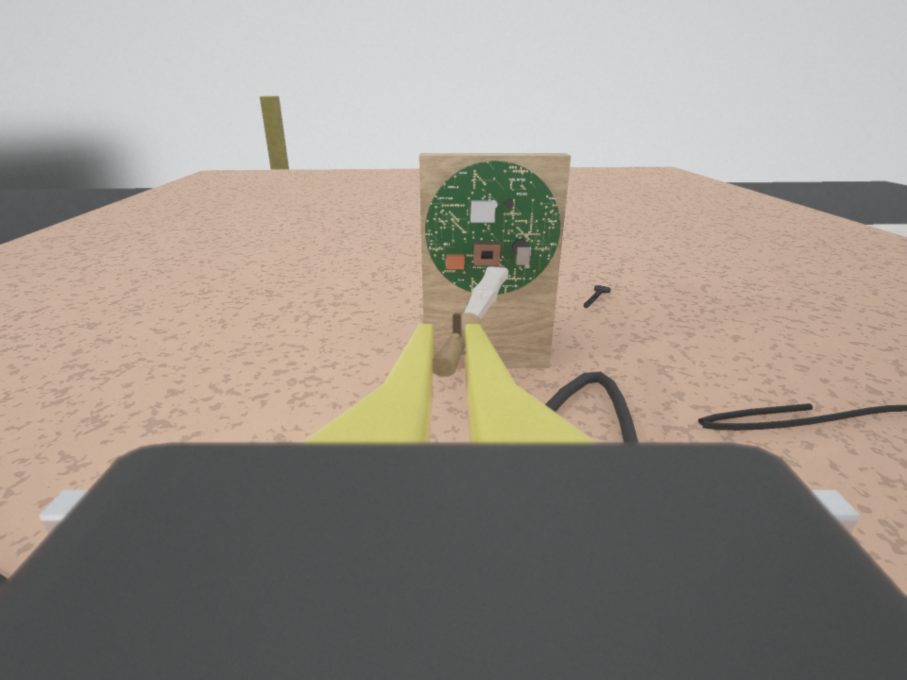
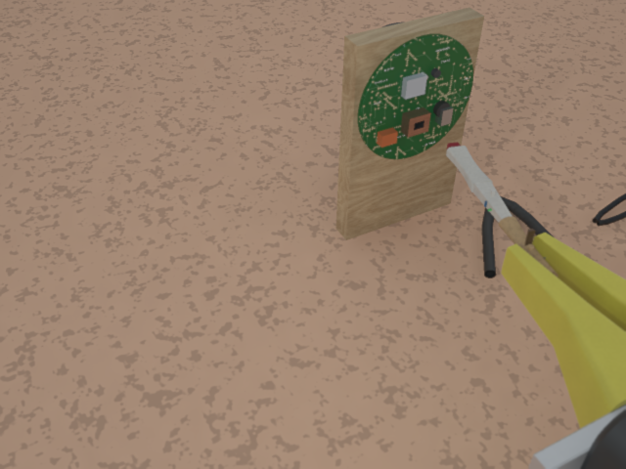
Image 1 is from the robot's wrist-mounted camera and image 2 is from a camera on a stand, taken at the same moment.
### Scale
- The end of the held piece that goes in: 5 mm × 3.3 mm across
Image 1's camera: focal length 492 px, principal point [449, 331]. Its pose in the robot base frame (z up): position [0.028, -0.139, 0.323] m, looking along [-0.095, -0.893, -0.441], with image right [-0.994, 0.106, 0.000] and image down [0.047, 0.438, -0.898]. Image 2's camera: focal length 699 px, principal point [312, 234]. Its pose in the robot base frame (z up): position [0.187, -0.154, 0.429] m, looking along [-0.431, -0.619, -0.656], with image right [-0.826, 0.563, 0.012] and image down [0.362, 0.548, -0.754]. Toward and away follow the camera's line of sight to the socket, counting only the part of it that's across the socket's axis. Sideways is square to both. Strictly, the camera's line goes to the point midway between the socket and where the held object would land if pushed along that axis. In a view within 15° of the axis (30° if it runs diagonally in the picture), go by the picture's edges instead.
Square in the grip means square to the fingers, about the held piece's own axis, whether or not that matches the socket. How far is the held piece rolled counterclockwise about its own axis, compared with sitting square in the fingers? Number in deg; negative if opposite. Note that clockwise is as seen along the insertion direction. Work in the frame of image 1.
-0.2
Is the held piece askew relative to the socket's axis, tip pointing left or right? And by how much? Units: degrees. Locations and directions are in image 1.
13.9° right
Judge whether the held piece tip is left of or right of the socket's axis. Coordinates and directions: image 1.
right
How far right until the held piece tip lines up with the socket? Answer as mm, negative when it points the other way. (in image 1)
-3.4
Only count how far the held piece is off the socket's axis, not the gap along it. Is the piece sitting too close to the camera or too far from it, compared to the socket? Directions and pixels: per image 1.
Too far
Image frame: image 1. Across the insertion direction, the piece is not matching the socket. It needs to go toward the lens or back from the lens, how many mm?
Toward the lens, 1.1 mm.
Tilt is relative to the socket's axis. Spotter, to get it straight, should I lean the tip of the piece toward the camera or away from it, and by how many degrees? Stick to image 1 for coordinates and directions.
Toward the camera, 5.7°
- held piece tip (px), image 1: [499, 269]
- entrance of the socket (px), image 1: [487, 254]
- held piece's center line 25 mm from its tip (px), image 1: [487, 288]
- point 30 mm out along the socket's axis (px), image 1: [492, 277]
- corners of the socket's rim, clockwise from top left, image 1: [481, 250], [493, 250], [493, 259], [480, 259]
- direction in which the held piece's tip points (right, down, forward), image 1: [0.26, -0.40, 0.88]
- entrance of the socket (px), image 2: [419, 125]
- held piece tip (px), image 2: [452, 145]
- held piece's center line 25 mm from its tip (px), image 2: [474, 176]
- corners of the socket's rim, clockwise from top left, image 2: [414, 123], [424, 120], [423, 127], [413, 130]
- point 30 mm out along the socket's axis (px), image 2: [458, 158]
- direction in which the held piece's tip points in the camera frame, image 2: [-0.23, -0.62, 0.75]
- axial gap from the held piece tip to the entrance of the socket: 20.4 mm
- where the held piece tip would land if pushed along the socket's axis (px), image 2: [425, 123]
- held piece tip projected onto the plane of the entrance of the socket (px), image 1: [495, 255]
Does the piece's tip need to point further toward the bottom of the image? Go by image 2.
Yes
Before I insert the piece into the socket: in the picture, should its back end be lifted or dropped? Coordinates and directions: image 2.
Lifted
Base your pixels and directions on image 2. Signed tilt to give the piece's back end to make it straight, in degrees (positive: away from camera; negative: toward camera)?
+11.9°
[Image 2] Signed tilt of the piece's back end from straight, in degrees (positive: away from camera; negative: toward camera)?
-11.9°
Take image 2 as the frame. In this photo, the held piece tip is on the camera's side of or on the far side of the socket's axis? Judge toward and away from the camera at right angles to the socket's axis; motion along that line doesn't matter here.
far side
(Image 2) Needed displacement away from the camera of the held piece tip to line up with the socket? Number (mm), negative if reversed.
-2.7
